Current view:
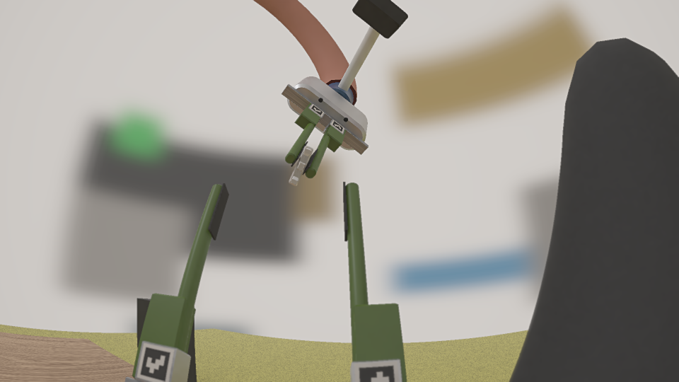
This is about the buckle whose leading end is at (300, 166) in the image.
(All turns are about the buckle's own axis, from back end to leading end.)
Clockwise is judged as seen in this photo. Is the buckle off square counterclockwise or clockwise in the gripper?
counterclockwise
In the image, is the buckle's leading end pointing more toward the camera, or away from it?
toward
